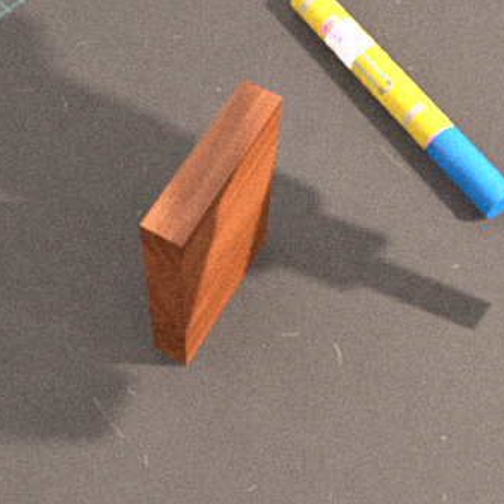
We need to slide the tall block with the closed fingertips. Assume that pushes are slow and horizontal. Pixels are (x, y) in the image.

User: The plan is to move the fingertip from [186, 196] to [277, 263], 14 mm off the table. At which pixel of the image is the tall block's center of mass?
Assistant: [212, 234]

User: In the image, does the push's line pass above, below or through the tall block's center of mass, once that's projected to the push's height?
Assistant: Above it

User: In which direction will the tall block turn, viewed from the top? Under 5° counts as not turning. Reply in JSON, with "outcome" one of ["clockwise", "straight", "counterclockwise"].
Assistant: {"outcome": "clockwise"}
